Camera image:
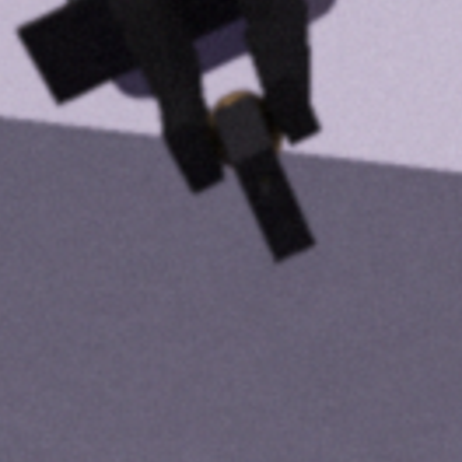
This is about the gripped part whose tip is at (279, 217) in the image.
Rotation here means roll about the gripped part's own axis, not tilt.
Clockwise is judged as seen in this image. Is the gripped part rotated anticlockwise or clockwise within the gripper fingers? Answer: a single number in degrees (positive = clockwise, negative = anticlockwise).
3
